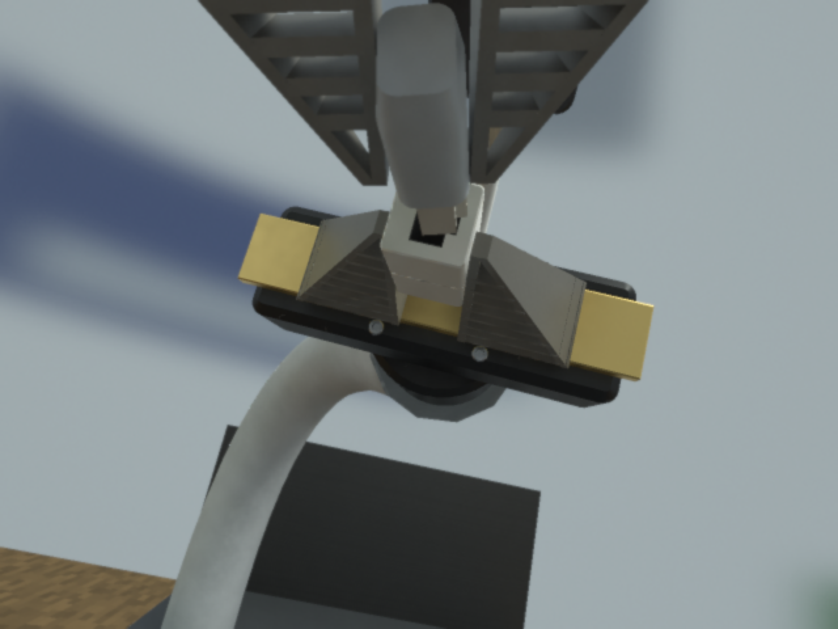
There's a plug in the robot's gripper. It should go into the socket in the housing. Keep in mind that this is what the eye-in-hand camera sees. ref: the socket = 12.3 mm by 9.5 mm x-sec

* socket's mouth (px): (432, 217)
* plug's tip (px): (439, 207)
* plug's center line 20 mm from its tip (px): (430, 148)
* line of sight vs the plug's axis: 28°
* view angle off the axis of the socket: 23°
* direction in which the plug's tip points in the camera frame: [0.10, 0.29, 0.95]
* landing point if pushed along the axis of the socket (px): (440, 223)
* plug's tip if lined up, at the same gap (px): (431, 201)

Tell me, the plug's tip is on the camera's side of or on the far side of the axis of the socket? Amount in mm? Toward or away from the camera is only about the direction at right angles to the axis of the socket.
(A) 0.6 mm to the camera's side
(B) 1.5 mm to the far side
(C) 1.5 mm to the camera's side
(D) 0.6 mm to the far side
C

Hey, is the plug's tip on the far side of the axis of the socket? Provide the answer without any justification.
no

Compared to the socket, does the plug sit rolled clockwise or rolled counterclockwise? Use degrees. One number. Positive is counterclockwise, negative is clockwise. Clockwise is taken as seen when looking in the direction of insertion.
+16

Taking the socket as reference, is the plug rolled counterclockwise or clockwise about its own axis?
counterclockwise

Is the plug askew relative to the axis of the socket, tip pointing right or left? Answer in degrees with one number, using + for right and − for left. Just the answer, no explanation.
+2

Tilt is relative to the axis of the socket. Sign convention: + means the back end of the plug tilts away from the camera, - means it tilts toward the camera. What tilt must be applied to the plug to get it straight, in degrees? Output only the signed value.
-4

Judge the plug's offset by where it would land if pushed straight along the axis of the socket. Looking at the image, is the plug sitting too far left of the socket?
No
